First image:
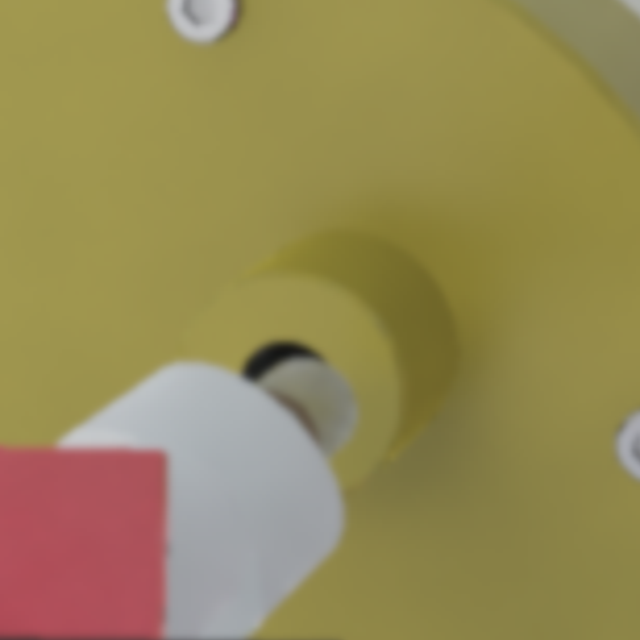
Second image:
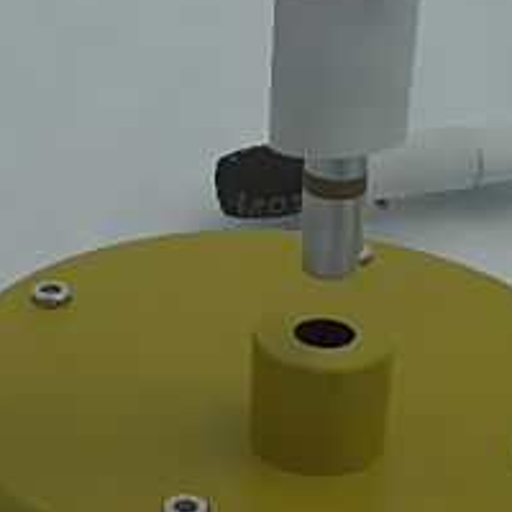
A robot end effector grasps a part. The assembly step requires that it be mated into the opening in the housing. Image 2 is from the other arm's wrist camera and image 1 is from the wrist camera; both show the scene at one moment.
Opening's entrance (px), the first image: [287, 390]
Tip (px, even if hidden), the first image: [311, 405]
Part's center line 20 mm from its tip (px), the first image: [206, 493]
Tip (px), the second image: [328, 268]
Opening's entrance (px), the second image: [324, 333]
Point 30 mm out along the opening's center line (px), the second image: [344, 58]
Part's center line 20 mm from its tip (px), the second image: [342, 75]
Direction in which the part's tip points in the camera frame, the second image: [-0.04, 0.77, 0.64]
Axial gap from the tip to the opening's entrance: 10 mm
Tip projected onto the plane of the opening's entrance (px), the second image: [322, 355]
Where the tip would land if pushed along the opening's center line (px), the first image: [357, 366]

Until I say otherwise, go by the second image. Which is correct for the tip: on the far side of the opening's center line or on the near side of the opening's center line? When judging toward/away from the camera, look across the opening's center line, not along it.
Near side

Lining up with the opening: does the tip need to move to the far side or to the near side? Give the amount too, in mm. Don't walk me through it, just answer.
Far side, 5 mm

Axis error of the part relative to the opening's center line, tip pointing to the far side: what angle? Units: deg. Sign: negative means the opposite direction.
0
